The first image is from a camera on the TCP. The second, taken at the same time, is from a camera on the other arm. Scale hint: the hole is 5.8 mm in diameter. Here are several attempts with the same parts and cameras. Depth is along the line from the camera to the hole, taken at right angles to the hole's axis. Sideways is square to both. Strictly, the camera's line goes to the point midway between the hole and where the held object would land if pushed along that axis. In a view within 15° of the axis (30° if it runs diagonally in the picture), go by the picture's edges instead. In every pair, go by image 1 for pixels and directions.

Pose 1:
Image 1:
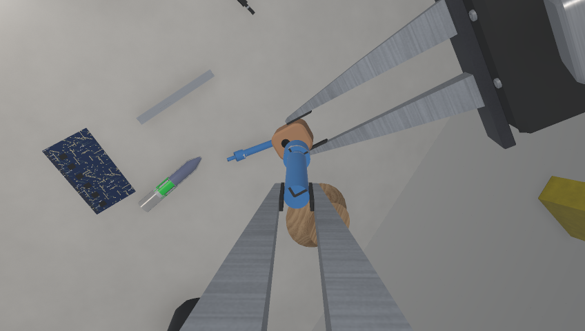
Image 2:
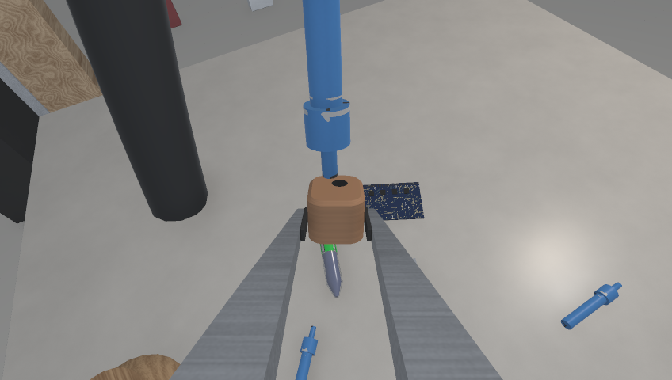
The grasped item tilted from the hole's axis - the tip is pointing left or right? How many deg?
4.3° left
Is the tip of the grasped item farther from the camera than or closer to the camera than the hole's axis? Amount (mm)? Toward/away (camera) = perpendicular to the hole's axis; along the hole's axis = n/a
2 mm closer
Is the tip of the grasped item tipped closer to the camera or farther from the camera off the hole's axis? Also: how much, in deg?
1.7° farther

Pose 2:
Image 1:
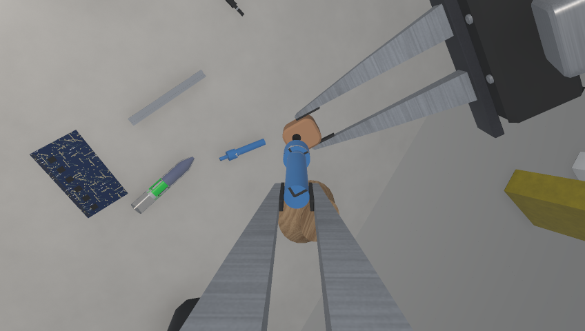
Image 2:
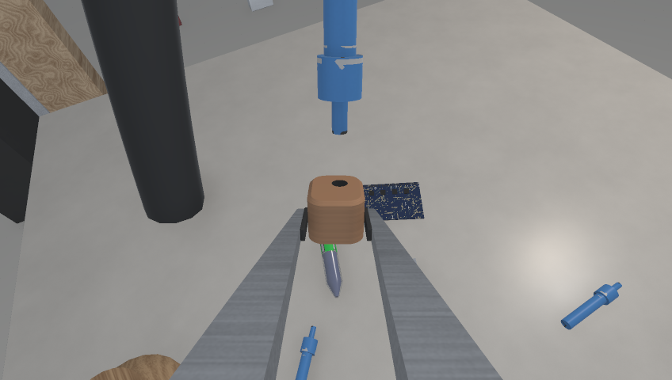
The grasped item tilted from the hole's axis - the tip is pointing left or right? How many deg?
0.0°
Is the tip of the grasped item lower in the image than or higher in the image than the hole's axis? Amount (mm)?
0 mm
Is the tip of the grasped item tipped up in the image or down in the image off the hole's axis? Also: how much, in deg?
0.0°

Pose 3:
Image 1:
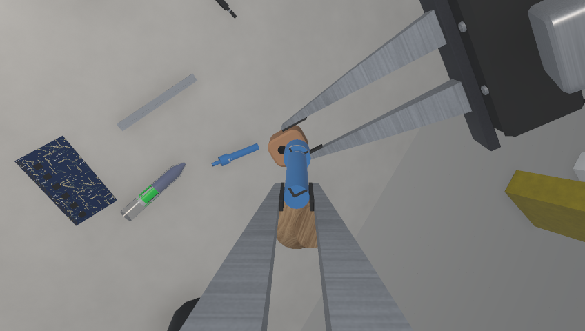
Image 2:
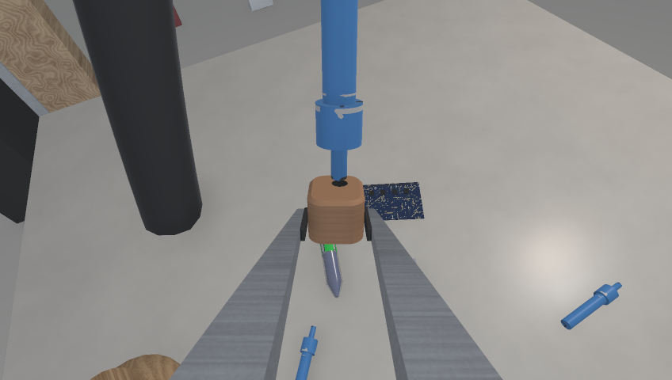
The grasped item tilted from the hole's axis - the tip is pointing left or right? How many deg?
0.2° right
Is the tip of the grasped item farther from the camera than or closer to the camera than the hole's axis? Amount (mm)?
6 mm closer
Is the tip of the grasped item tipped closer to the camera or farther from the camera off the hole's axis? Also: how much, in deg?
0.2° closer

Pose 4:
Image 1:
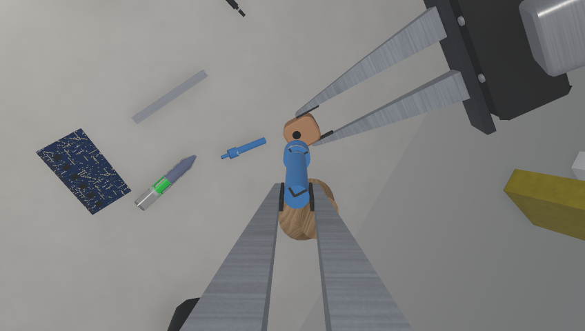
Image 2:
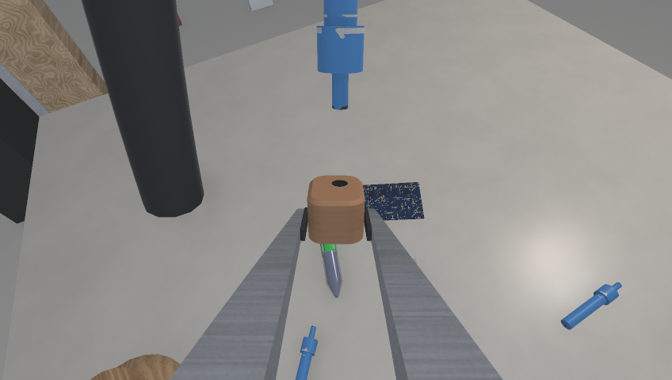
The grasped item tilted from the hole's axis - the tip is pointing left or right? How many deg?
0.0°
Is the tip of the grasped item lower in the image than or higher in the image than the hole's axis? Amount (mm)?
0 mm
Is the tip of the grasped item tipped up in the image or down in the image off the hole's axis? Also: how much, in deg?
0.0°

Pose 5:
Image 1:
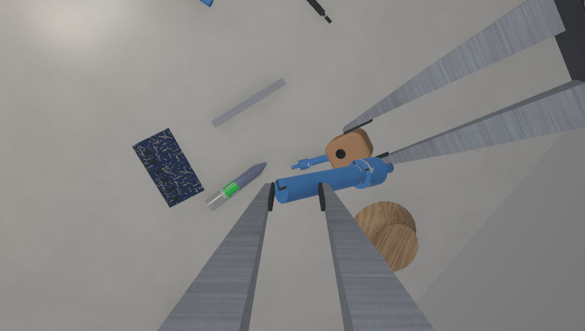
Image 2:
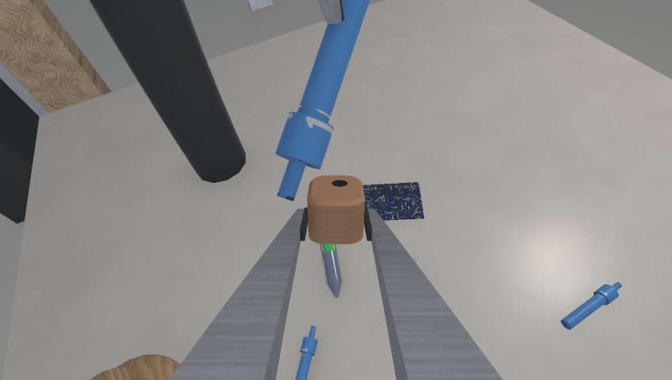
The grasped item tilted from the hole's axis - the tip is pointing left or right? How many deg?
32.2° right

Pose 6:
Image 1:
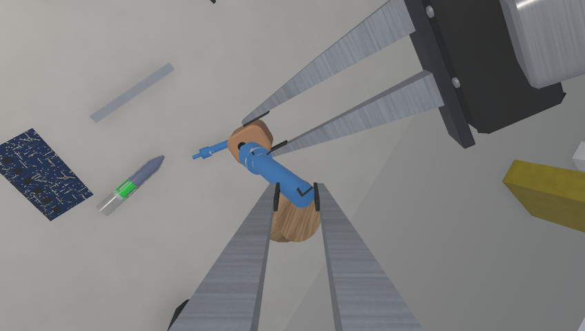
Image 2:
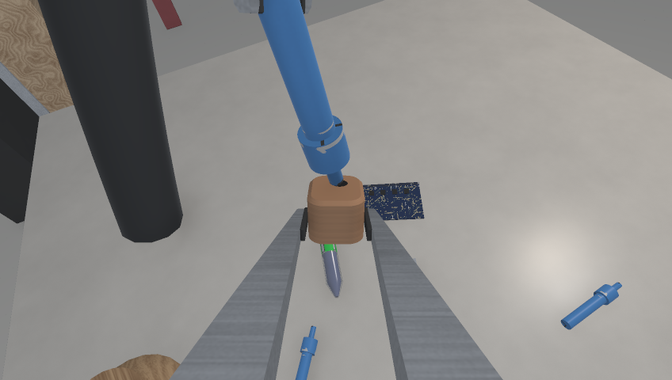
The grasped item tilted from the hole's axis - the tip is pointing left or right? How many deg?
23.8° left
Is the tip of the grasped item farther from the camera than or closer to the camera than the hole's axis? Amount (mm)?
0 mm
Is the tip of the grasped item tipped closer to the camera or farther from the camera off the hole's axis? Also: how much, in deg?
15.9° farther
